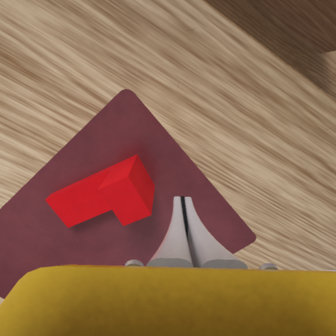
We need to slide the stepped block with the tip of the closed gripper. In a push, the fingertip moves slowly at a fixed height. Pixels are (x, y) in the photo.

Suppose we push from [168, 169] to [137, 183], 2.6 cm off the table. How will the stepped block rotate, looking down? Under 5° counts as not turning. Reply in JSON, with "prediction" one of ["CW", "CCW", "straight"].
{"prediction": "straight"}
